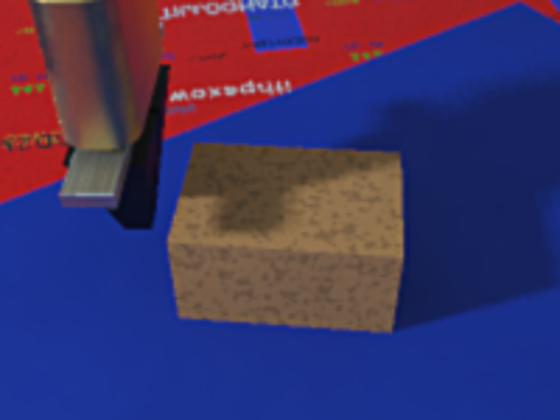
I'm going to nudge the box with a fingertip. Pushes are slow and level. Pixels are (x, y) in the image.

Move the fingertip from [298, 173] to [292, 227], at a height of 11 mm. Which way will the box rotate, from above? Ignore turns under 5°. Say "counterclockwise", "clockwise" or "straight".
straight
